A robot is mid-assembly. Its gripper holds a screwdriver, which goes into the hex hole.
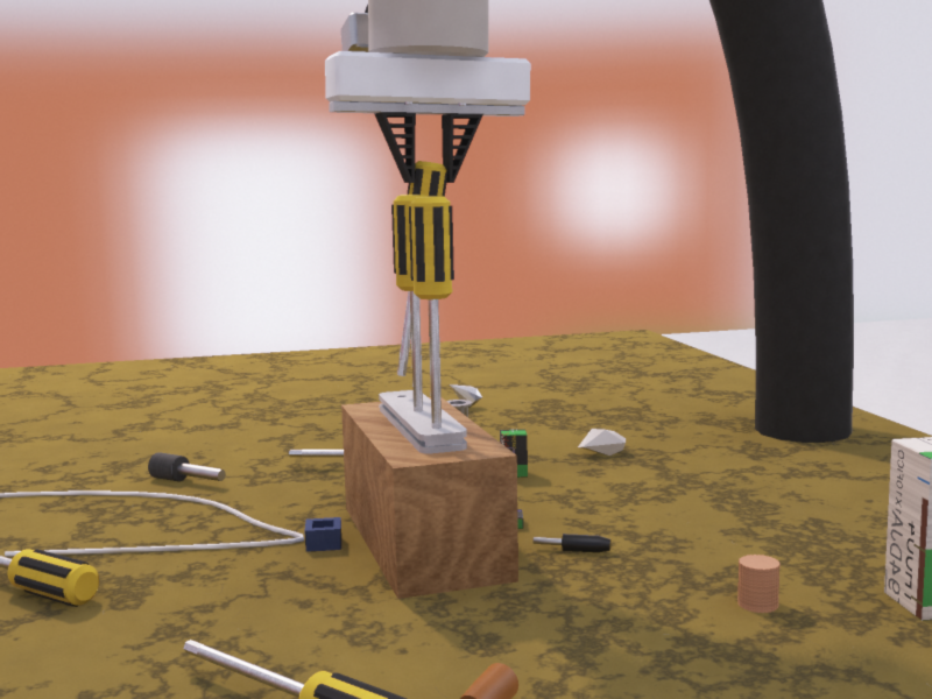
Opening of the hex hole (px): (402, 396)
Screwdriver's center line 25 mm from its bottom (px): (406, 337)
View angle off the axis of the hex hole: 78°
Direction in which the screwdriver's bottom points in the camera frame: [-0.14, 0.98, 0.12]
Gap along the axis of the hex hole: 14 mm
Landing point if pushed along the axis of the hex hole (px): (402, 396)
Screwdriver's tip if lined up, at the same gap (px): (401, 375)
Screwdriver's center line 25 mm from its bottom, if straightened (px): (400, 337)

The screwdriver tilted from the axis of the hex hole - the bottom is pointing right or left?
Left

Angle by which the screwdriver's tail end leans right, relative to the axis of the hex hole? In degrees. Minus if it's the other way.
10

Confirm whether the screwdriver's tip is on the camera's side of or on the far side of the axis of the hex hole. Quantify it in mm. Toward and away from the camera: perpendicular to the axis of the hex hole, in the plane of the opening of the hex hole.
Can't tell exactly from this view: probably between 12 mm to the camera's side and 3 mm to the far side. I'd look again from closer, or from another side.

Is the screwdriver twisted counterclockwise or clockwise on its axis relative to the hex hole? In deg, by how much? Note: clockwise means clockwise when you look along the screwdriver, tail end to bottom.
Hard to tell from this view: somewhere between 12° clockwise and 47° counterclockwise. A closer look or another angle would help.
